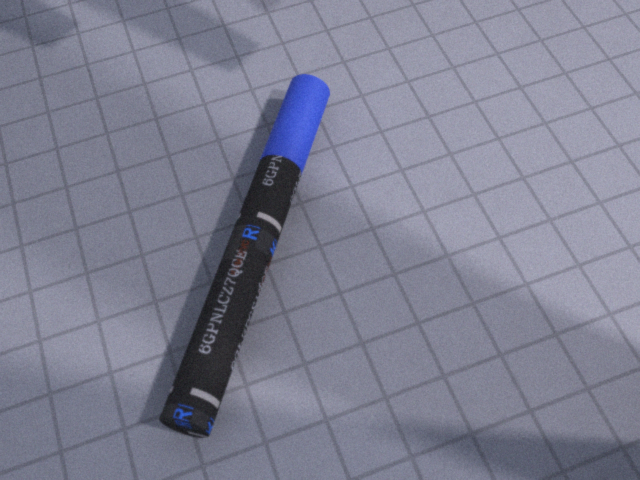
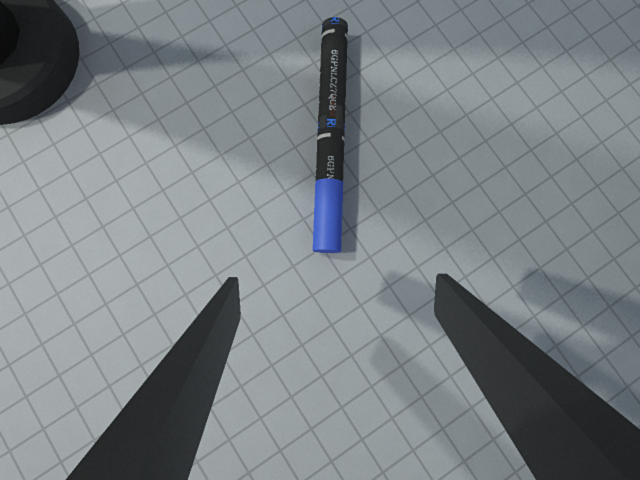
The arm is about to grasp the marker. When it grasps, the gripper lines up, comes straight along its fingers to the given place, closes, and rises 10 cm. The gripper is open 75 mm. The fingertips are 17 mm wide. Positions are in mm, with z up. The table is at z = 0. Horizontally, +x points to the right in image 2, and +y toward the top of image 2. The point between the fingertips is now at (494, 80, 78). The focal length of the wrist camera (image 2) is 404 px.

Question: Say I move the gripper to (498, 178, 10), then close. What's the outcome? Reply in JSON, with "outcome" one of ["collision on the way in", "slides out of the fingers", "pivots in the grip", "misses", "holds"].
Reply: {"outcome": "holds"}

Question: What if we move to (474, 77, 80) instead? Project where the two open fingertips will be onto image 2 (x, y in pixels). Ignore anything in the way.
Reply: (184, 306) and (384, 302)

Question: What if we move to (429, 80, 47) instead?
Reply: (110, 297) and (275, 294)

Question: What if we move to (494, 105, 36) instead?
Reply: (256, 247) and (408, 244)

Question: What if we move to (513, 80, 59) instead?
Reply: (292, 297) and (466, 293)

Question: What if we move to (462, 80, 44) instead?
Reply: (183, 297) and (345, 294)

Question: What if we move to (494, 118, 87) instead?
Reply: (238, 194) and (438, 192)

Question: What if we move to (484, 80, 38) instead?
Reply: (233, 297) and (390, 294)

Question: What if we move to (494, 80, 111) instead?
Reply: (219, 295) and (468, 290)
